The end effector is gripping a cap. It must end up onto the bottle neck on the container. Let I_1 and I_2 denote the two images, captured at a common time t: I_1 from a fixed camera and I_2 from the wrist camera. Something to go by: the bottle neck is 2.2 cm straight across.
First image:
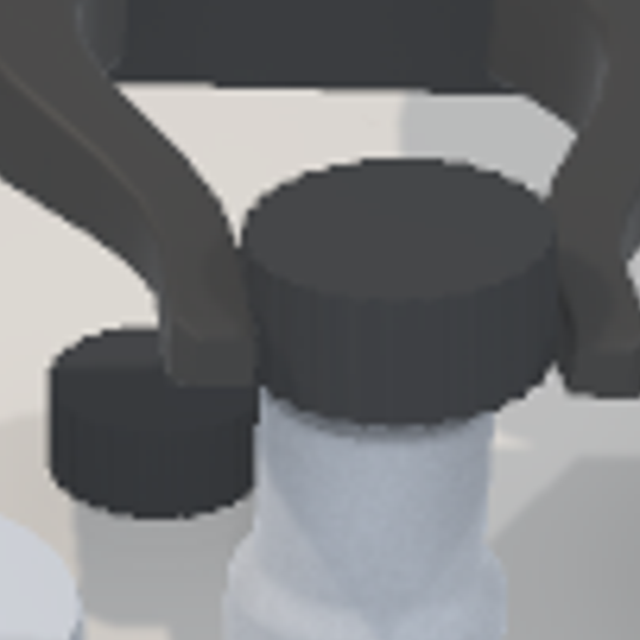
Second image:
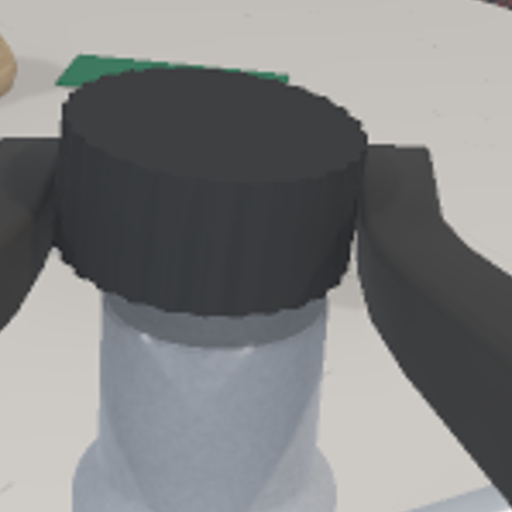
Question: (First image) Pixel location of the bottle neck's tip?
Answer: (377, 384)
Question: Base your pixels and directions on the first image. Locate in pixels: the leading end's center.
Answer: (399, 349)
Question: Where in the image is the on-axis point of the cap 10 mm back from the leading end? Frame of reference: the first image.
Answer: (398, 254)
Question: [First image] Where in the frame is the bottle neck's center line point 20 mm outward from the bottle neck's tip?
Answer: (387, 194)
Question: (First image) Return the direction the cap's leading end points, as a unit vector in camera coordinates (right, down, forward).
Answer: [0.08, 0.88, 0.47]
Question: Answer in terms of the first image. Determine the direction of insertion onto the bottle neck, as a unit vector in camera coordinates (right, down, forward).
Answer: [0.02, 0.88, 0.47]
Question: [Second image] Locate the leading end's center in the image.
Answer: (202, 242)
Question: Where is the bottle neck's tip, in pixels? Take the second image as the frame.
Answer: (216, 292)
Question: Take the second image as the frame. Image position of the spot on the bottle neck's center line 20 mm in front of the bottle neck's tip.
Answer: (226, 99)
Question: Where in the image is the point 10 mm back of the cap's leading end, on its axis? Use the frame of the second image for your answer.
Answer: (213, 148)
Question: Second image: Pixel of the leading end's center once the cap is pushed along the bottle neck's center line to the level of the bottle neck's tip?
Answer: (200, 284)
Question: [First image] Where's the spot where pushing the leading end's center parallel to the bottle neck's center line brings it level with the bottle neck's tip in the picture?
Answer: (397, 392)
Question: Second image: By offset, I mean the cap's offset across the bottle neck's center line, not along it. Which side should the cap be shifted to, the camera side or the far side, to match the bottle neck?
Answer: The camera side, 1.5 mm.
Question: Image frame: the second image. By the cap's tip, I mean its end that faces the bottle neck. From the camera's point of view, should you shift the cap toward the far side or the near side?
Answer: The near side
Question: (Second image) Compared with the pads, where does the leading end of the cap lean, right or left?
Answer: Left
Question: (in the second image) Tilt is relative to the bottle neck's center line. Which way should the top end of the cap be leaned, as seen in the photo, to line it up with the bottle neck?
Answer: Left
